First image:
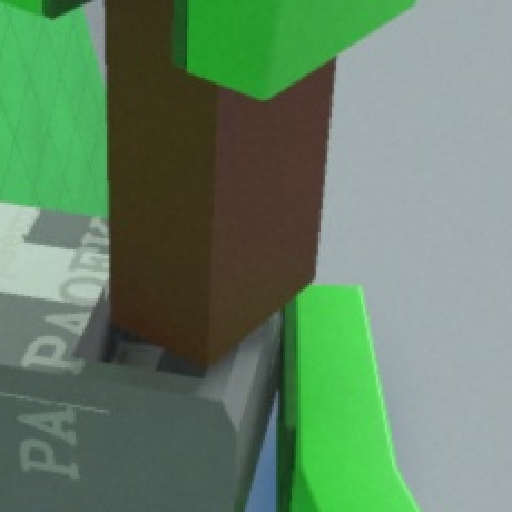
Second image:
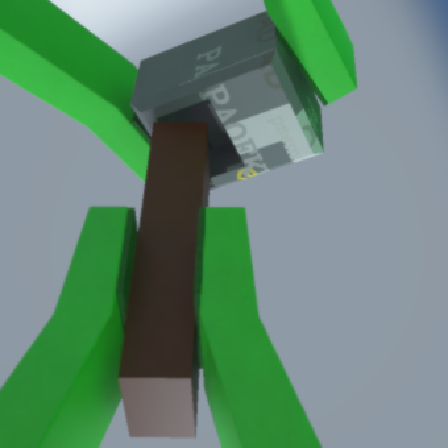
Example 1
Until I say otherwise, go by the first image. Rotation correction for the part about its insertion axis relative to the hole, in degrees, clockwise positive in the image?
-24

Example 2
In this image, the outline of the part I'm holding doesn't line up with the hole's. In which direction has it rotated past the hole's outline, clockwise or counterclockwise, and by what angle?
Clockwise, 24°.

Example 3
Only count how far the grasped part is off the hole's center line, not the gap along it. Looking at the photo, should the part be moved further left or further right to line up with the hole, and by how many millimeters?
Further left, 4 mm

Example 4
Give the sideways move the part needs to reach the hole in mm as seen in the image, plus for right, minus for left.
-4 mm

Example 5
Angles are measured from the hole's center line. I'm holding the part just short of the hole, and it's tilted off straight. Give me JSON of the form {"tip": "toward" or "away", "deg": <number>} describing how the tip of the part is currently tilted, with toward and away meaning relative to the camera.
{"tip": "toward", "deg": 3}
